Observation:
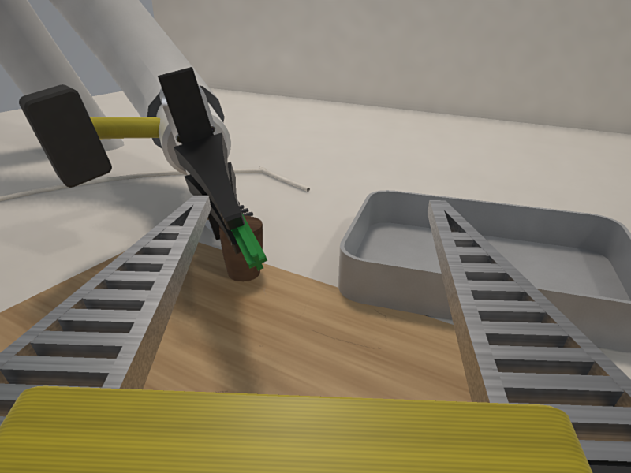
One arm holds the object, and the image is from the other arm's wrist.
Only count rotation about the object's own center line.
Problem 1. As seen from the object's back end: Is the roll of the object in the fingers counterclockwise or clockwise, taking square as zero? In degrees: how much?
clockwise, 5°
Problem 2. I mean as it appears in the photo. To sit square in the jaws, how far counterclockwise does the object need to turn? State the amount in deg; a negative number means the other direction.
-5
